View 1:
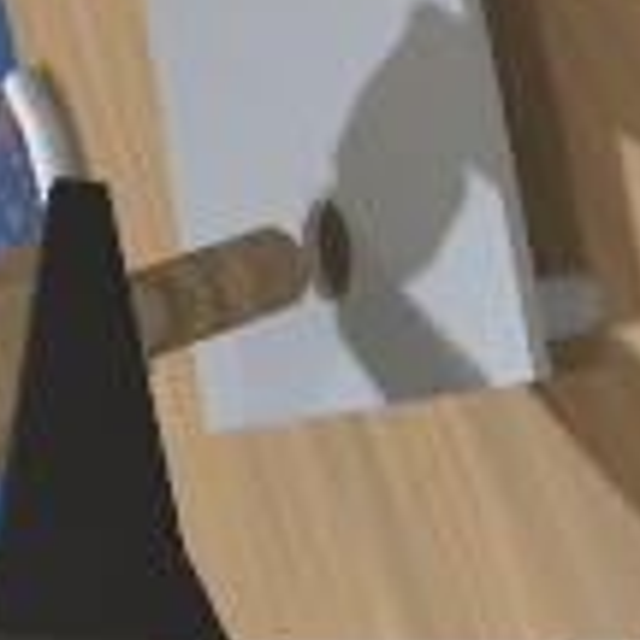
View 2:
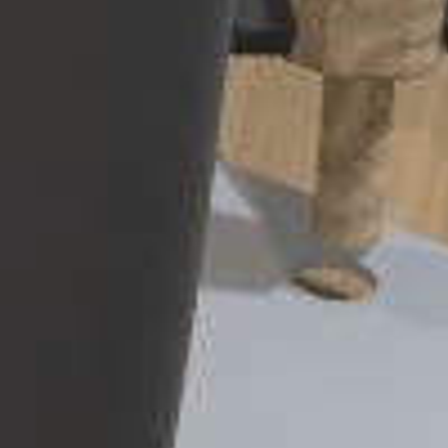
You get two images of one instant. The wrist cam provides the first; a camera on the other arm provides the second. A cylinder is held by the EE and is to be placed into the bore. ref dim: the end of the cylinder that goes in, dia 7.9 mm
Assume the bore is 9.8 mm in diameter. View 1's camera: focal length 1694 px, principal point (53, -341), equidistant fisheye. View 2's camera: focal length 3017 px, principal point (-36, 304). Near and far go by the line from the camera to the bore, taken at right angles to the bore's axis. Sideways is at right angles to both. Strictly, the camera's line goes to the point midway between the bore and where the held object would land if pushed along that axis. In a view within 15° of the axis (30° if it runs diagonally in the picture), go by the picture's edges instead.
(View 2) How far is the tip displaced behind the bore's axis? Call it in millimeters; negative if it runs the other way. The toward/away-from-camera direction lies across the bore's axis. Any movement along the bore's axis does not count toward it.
0.7
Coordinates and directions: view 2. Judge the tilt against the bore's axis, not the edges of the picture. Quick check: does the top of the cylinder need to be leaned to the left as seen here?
No.
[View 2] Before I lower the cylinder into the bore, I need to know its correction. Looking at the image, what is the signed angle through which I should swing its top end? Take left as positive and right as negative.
-4.9°
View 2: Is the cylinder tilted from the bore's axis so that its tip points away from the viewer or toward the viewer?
Toward
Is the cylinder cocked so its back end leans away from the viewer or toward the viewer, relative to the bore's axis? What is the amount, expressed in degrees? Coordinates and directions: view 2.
Away, 15.4 degrees
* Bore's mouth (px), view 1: (326, 250)
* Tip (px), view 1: (279, 266)
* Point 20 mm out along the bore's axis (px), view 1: (120, 273)
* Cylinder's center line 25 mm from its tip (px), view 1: (46, 347)
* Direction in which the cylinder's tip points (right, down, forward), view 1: [0.83, -0.08, 0.55]
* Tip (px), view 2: (346, 239)
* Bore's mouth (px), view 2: (335, 278)
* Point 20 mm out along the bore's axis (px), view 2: (361, 124)
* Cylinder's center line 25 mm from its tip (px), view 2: (363, 22)
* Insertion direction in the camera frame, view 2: [-0.08, 0.84, 0.53]
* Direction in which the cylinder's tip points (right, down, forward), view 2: [-0.04, 0.96, 0.28]
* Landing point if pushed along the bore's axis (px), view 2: (340, 275)
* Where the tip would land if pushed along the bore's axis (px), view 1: (326, 260)
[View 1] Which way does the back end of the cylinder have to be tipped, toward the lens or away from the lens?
Away from the lens
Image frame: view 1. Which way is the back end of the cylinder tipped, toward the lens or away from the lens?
Toward the lens
